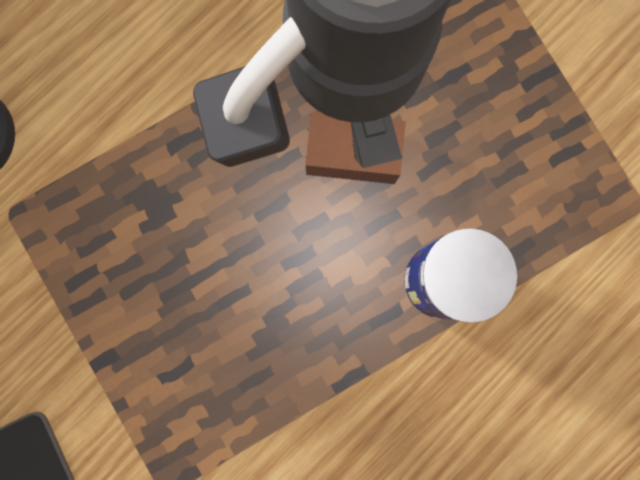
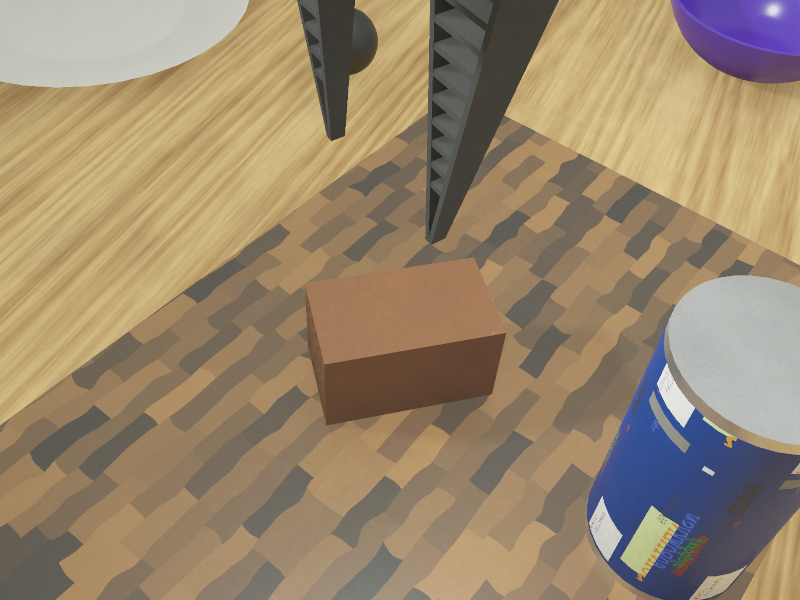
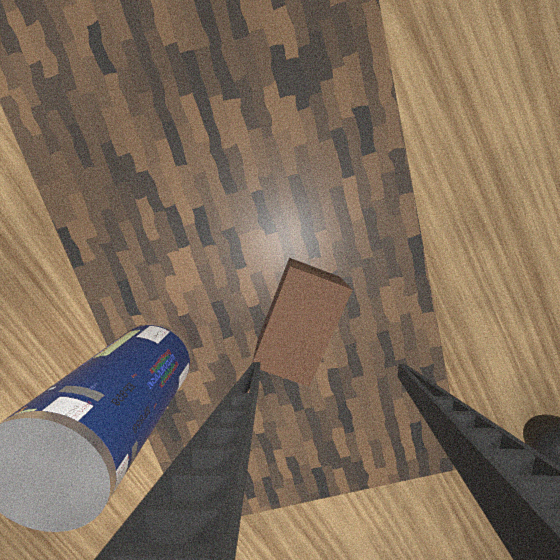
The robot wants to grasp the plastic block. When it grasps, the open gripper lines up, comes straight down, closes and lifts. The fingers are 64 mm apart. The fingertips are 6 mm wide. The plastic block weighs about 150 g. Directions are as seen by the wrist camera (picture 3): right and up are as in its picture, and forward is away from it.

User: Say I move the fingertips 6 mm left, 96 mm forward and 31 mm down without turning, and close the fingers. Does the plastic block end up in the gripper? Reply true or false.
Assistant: false

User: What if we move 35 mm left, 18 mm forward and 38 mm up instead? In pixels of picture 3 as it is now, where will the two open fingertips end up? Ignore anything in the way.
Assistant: [198, 285] and [318, 286]

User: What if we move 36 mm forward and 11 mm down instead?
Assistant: [264, 367] and [372, 368]

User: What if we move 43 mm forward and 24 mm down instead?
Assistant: [265, 384] and [368, 385]

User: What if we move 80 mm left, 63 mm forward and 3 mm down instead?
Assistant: [150, 344] and [243, 345]
